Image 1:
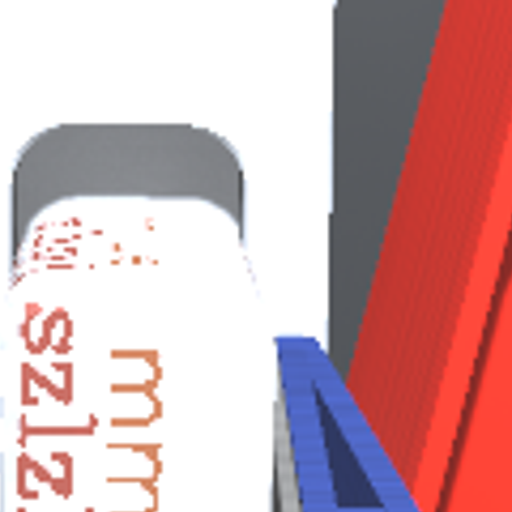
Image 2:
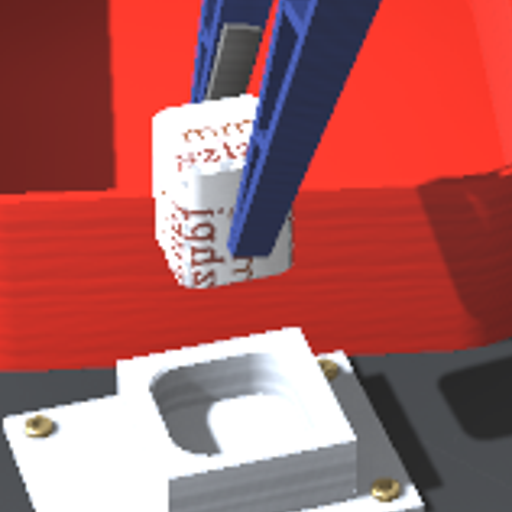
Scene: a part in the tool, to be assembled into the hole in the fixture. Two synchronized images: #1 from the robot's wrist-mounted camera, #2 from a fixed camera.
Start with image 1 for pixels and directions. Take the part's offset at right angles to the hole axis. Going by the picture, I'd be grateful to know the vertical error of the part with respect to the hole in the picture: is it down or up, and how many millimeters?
Up, 1.3 mm

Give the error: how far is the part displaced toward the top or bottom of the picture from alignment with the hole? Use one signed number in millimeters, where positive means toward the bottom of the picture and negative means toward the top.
-1.3 mm
